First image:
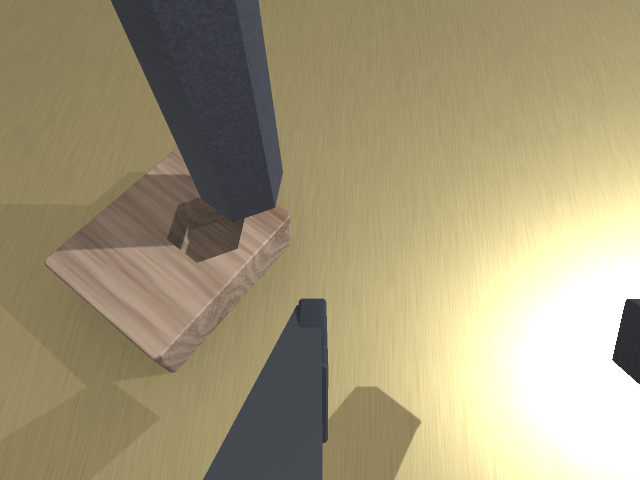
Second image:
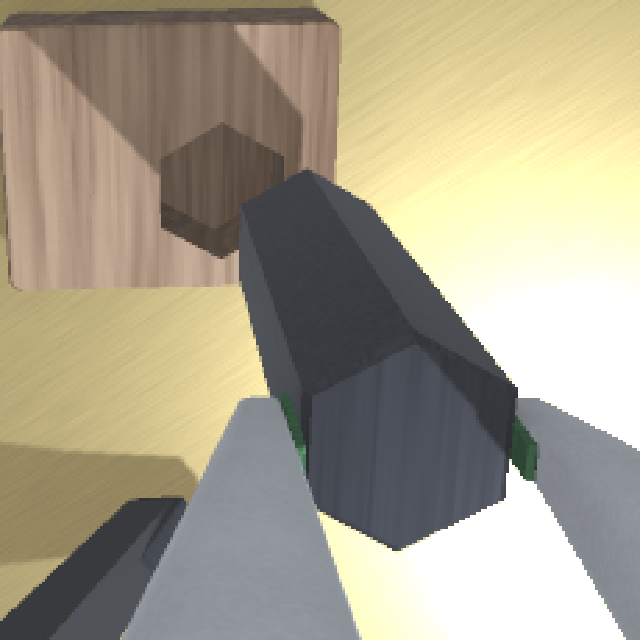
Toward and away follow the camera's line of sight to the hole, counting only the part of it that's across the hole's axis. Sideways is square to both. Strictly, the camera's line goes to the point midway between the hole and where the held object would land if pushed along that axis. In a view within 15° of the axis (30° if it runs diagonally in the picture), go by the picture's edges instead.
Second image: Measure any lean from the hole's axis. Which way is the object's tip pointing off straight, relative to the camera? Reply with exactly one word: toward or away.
away
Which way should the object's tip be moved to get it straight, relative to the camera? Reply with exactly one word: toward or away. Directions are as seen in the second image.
toward
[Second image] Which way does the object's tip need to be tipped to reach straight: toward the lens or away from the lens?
Toward the lens, by 3°.
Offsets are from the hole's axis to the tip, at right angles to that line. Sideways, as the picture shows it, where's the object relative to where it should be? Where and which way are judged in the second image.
Too far right
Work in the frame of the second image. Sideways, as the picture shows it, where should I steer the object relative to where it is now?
Further left
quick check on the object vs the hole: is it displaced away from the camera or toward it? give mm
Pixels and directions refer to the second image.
away from the camera, 12.4 mm
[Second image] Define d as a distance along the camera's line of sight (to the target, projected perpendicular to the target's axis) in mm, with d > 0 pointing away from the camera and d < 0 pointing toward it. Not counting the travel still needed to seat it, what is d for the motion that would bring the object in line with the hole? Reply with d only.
-12.4
